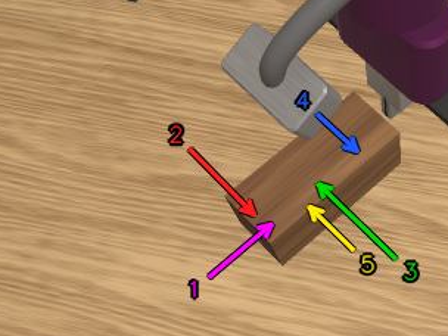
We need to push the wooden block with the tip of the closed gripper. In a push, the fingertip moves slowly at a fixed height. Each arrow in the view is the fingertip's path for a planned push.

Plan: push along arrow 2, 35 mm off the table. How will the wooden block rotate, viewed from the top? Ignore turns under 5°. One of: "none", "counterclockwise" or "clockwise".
counterclockwise
